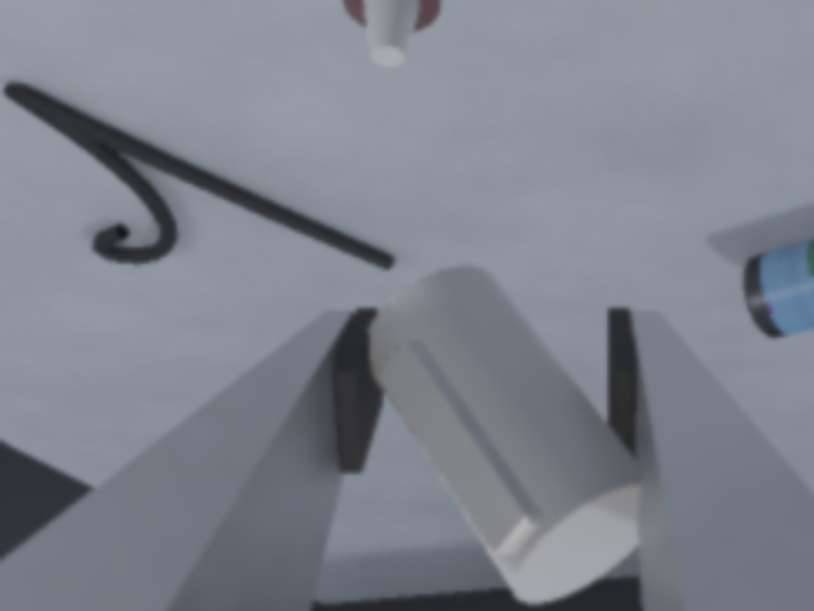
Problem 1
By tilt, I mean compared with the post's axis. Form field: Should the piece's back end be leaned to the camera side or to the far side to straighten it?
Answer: The back end should be leaned 15° to the far side.
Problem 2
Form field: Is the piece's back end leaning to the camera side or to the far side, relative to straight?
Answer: The back end leans 15° to the camera side.
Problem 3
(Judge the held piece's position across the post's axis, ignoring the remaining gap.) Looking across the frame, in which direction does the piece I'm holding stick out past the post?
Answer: To the right.
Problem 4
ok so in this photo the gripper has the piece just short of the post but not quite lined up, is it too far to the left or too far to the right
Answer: too far to the right
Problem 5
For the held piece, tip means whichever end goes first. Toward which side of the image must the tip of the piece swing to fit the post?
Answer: Right
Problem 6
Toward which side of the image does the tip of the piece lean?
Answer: Left
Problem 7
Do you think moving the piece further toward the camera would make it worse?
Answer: No
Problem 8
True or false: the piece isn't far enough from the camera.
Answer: False
